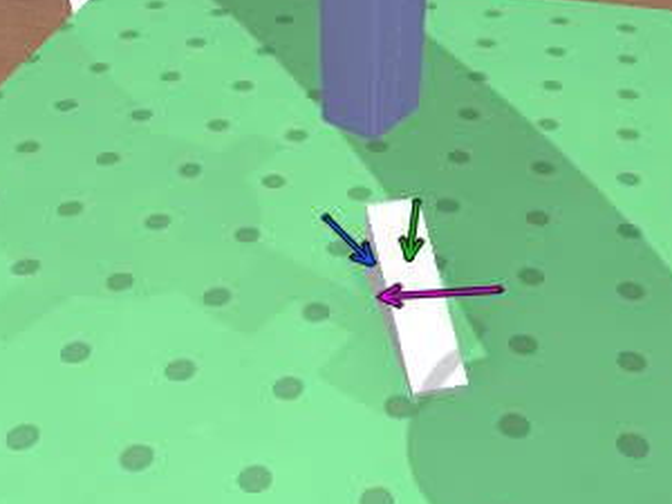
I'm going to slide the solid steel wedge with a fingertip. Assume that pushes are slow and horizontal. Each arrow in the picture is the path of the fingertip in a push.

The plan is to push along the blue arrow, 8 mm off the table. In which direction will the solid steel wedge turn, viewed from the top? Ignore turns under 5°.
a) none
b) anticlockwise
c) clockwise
a
